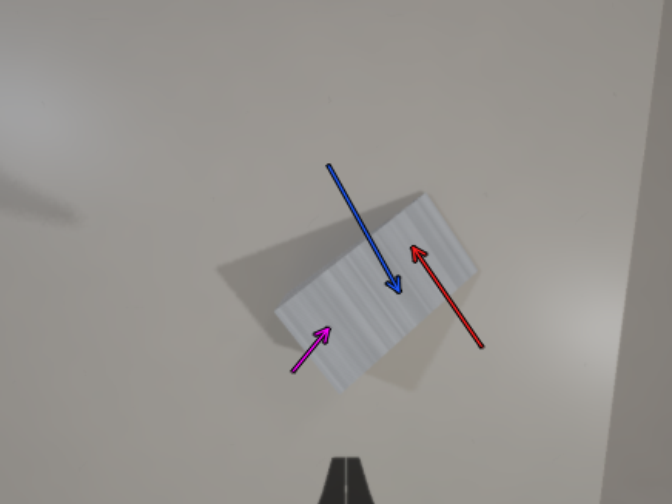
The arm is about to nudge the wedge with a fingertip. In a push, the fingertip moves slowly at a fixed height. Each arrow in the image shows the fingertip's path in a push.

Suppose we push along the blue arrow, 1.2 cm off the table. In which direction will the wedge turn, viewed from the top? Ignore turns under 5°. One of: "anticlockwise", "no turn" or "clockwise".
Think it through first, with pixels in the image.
The push goes from (328, 165) to (398, 291).
In the image, it goes mostly down.
The center of mass is at (362, 301).
The push's line passes right of the center of mass.
Pushing down, right of the center of mass, turns it clockwise.
Answer: clockwise
